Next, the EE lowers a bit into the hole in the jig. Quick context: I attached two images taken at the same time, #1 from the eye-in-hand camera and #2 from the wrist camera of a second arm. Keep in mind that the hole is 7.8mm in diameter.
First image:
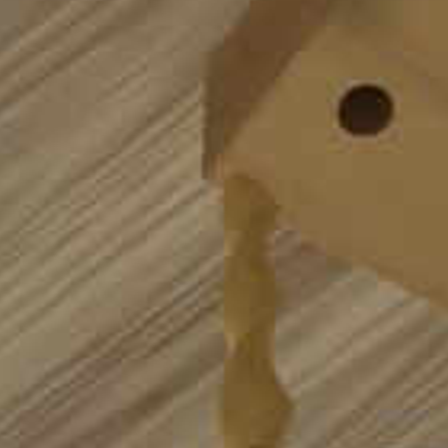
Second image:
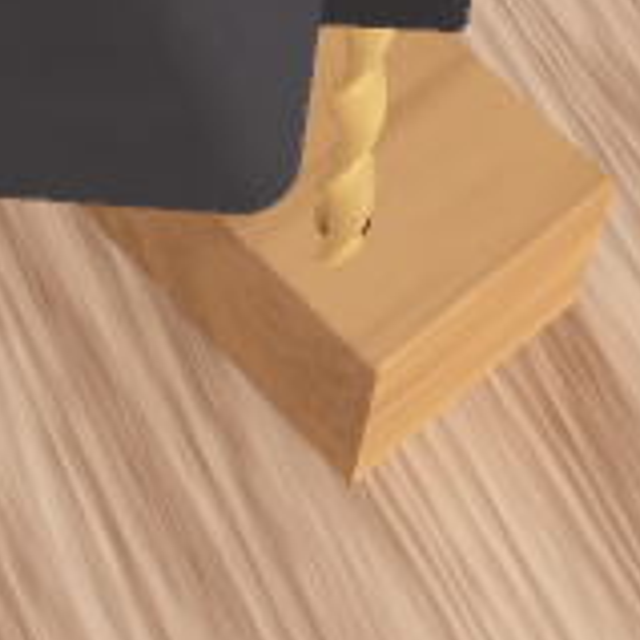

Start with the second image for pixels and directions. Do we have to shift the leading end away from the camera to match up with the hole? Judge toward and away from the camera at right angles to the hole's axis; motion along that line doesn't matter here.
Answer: yes
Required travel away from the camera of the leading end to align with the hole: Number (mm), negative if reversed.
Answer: 15
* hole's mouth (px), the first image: (365, 110)
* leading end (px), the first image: (250, 191)
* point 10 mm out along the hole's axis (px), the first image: (372, 149)
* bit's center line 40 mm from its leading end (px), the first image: (256, 401)
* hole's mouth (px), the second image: (341, 218)
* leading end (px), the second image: (338, 250)
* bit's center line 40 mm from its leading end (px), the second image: (359, 64)
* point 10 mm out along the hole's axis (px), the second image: (349, 179)
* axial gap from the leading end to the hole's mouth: 17 mm
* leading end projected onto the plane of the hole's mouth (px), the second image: (325, 316)
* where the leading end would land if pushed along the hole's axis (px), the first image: (249, 122)
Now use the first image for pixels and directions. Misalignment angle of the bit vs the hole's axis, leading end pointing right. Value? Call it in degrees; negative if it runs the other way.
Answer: -1
